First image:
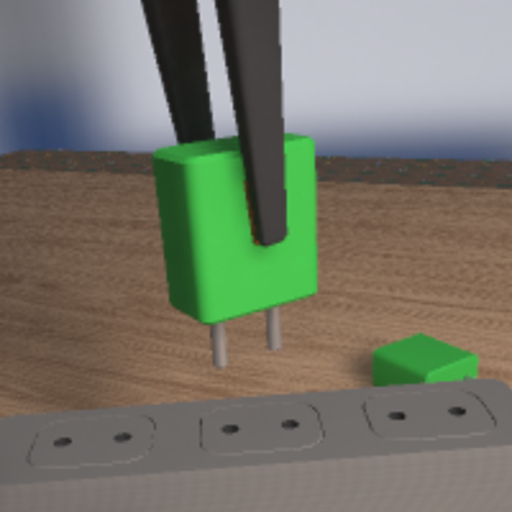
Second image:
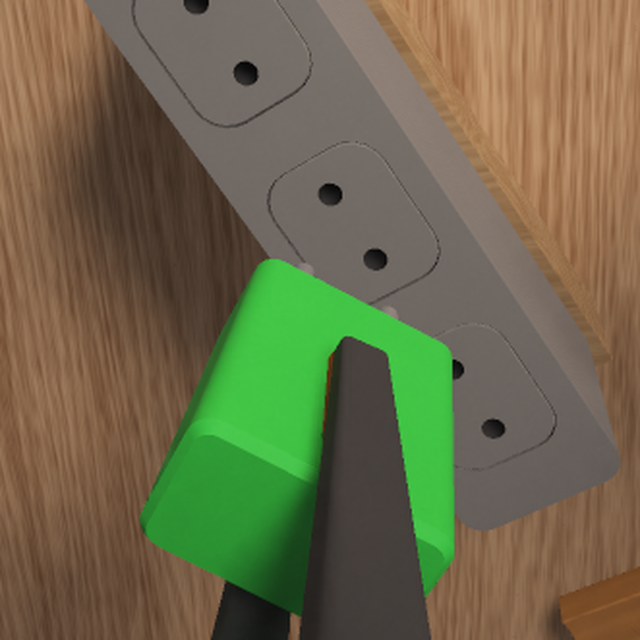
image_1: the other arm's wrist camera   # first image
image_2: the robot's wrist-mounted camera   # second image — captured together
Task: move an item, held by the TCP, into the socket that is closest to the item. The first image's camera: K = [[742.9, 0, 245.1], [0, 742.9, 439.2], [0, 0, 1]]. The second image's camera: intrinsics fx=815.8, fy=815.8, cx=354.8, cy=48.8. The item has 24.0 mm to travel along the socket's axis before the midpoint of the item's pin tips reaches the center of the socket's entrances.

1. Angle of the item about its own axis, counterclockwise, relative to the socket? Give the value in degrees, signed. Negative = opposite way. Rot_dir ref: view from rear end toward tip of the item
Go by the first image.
+29.5
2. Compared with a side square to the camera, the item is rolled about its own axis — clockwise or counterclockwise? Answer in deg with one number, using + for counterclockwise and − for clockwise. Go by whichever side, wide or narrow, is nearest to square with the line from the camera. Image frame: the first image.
+30.6
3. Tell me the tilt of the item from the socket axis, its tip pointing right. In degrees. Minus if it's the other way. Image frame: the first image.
0.0
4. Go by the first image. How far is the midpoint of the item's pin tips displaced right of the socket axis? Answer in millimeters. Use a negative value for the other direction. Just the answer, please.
-2.2
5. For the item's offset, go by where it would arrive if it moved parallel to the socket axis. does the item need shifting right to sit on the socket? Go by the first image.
yes
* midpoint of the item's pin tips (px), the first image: [248, 357]
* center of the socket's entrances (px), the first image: [260, 426]
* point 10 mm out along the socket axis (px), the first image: [258, 398]
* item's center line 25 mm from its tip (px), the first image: [242, 275]
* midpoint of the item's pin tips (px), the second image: [345, 292]
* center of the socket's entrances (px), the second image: [353, 227]
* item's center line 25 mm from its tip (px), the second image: [328, 372]
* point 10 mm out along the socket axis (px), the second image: [348, 249]
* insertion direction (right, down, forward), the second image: [0.11, -0.27, 0.96]
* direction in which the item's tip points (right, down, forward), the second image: [0.11, -0.27, 0.96]
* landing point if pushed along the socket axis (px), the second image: [358, 235]
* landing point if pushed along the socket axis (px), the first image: [252, 427]
